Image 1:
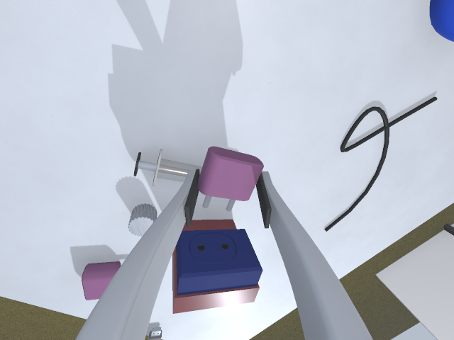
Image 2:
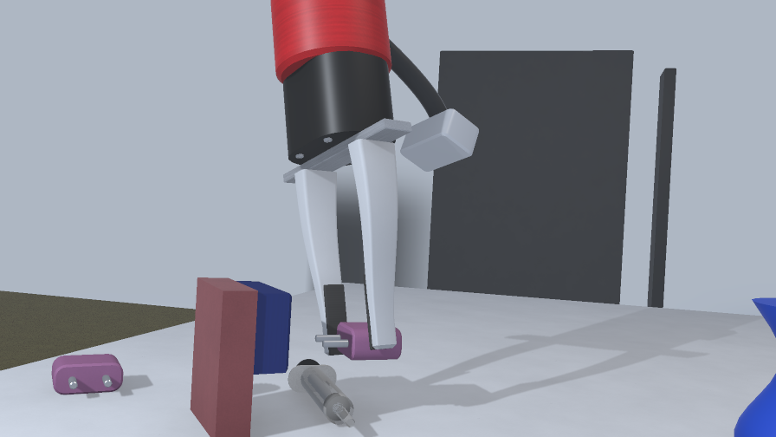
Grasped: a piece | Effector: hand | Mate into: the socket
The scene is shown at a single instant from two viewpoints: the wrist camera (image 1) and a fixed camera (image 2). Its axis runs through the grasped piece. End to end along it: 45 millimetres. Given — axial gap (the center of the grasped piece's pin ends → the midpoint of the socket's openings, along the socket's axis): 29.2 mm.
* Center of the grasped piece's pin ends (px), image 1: (216, 208)
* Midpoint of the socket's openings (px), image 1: (213, 246)
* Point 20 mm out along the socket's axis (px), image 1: (217, 227)
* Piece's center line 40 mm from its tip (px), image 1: (234, 162)
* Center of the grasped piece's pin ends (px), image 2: (319, 340)
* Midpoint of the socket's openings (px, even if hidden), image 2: (272, 325)
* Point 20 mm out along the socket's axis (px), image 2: (305, 324)
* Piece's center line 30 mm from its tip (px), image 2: (367, 340)
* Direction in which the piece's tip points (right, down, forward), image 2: [-0.95, -0.04, -0.32]
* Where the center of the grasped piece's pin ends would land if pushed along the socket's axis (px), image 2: (271, 342)
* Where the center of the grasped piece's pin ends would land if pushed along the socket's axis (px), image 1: (211, 237)
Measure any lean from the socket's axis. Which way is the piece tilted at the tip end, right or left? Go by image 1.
Left
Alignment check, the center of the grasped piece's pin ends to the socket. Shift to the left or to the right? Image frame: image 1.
Right
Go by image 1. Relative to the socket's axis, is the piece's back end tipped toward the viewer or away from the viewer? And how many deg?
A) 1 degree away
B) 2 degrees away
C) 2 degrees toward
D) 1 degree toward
B
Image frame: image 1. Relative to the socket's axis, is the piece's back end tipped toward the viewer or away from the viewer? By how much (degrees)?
Away, 2 degrees
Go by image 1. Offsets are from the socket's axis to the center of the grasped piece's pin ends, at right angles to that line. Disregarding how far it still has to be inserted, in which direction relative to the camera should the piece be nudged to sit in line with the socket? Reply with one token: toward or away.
toward
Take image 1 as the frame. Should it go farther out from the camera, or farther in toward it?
Farther in toward the camera, 9.5 mm.
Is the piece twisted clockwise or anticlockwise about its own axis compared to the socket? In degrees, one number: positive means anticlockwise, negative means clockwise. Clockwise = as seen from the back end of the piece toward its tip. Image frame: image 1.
-1
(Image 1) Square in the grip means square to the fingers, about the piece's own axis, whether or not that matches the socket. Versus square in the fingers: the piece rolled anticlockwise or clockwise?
Anticlockwise
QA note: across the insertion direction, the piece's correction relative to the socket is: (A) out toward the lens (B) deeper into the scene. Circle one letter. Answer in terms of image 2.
A
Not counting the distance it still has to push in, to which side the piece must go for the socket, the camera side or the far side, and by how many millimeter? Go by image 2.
To the camera side, 1.9 mm.
